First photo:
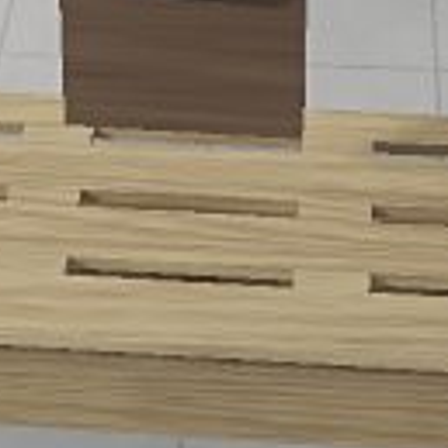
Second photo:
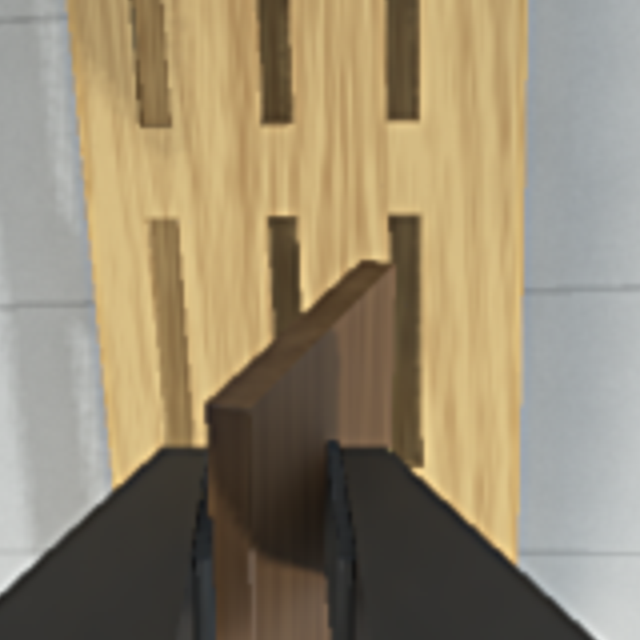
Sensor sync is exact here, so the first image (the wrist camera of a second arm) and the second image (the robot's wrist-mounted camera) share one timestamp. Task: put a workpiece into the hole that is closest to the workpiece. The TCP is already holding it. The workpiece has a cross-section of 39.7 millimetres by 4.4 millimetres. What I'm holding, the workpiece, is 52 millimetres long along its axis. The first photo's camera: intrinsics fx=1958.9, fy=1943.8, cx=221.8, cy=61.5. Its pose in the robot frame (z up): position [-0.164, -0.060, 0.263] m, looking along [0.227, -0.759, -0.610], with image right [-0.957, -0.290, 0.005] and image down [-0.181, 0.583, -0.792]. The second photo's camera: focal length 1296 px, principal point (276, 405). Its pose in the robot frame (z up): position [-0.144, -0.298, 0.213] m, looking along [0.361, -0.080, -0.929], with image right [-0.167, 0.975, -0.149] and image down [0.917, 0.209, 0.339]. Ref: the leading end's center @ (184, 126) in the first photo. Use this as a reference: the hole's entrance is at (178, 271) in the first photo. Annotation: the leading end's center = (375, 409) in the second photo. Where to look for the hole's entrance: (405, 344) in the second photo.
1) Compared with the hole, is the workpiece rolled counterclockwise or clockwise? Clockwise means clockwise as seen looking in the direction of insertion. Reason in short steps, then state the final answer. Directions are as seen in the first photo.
Across its leading end, its midline runs from (67, 119) to (303, 133)
Matched to the hole, that would run from (66, 122) to (303, 131)
So it's rolled about 3° clockwise
So: clockwise
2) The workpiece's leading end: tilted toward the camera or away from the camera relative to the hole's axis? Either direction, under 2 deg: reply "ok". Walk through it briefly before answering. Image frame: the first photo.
If it were straight, the workpiece would be seen about 50° from end-on
It's seen about 61° from end-on
Its tail end leans 61 - 50 = 11° away from the camera, so its leading end points toward the camera
So: toward
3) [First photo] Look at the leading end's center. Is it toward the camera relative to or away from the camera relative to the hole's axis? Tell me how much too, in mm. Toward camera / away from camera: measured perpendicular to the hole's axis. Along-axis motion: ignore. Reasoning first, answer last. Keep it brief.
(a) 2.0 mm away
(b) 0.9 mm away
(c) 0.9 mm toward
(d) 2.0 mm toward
The first photo: leading end at (184, 126), hole at (178, 271)
The second photo: leading end at (375, 409), hole at (405, 344)
Let g be the gap along the axis, d the offset away from the first photo's camera, and s the offset to the right in the first photo
s ≈ 1.2 mm
In the first photo it looks 24.2 mm out along the axis: 0.72 g + 0.69 d = 24.2
In the second photo it looks -2.3 mm across the axis (right is positive): -0.96 d - 0.29 s = -2.3
Solving: g = 31.7 mm, d = 2.0 mm
So: a
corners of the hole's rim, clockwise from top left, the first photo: (67, 255), (294, 268), (292, 288), (63, 274)
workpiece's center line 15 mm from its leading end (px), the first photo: (183, 46)
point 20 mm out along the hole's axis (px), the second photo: (397, 387)
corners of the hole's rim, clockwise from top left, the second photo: (387, 213), (421, 213), (423, 467), (391, 466)
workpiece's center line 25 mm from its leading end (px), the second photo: (316, 488)
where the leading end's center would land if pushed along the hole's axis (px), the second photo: (391, 338)
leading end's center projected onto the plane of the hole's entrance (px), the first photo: (185, 263)
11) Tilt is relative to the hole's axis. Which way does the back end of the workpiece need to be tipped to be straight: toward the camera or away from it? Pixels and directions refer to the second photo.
The back end needs to be tipped toward the camera.
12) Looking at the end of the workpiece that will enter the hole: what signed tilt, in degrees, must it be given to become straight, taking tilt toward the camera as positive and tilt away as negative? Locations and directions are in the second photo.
-3°
